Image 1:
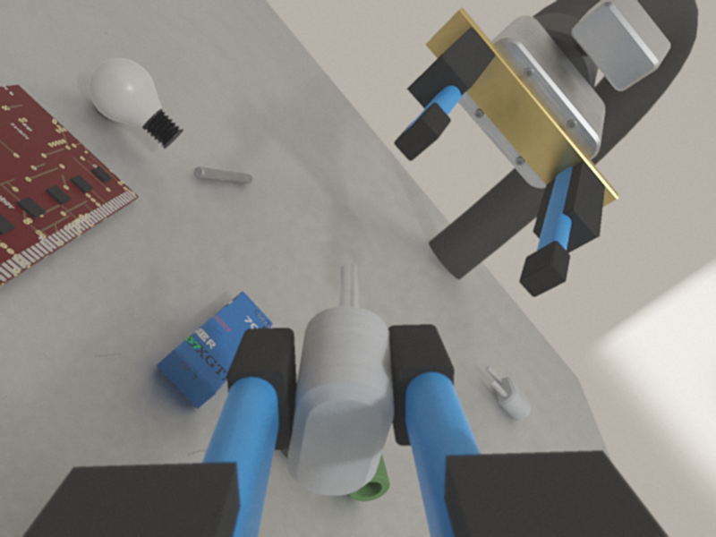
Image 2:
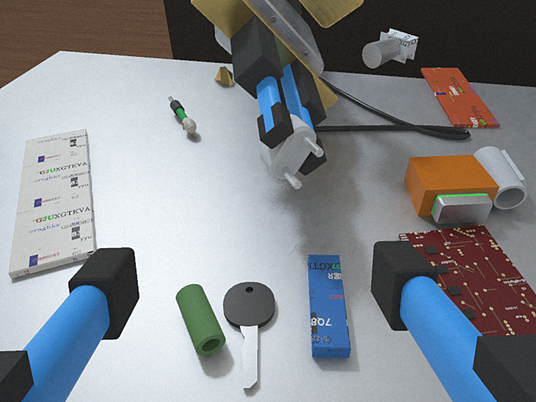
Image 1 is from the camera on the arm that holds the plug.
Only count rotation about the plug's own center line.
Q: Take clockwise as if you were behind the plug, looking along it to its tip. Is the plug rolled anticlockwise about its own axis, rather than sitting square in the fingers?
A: No
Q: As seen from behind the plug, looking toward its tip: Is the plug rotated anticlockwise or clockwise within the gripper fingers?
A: Clockwise
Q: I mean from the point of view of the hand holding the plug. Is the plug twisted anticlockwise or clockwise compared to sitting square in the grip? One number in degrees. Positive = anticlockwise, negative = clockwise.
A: -10
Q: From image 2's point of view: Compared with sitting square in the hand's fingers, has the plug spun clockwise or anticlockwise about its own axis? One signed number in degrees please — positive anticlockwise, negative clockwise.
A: 10
